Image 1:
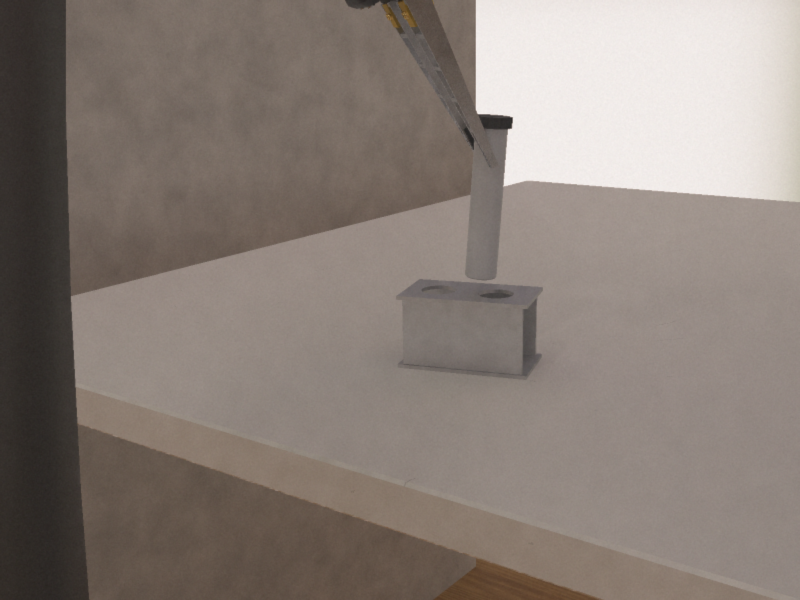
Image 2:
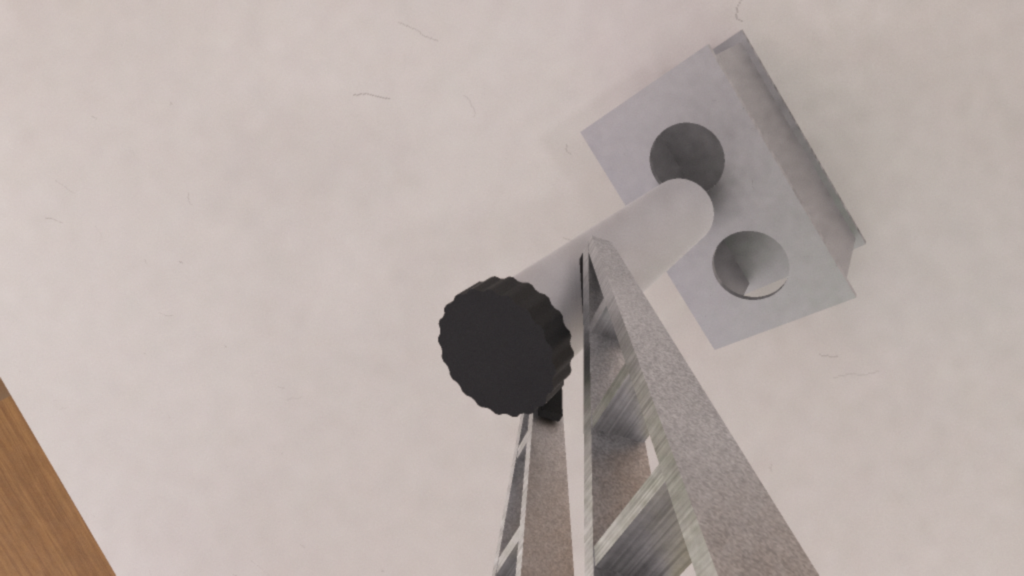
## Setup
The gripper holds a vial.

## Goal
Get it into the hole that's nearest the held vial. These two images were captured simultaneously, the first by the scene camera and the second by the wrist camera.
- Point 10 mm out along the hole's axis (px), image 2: (677, 168)
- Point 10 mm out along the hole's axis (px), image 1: (495, 279)
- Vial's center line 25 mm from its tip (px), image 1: (483, 240)
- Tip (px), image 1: (480, 276)
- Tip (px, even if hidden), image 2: (680, 211)
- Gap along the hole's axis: 9.4 mm
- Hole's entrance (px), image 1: (495, 293)
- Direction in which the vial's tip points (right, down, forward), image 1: [-0.05, 0.96, 0.26]
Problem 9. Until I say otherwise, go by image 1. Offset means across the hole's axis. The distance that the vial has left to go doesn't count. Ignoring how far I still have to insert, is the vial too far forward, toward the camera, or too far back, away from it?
It's too far back.
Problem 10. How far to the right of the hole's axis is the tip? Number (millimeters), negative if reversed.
-10.3
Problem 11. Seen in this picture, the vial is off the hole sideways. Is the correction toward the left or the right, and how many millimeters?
Toward the right, 10.3 mm
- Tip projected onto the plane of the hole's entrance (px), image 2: (688, 202)
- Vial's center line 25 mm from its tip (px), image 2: (651, 233)
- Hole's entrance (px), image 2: (686, 160)
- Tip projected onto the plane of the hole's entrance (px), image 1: (480, 290)
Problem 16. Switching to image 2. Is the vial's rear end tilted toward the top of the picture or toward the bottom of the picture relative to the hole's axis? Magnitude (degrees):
2° up
